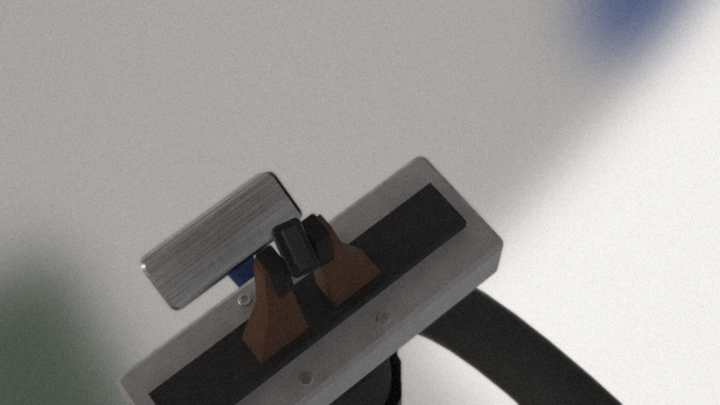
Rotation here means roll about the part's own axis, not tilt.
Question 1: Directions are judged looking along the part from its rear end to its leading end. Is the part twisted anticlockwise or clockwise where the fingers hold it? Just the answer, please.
anticlockwise
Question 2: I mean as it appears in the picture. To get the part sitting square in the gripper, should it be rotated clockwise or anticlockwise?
anticlockwise
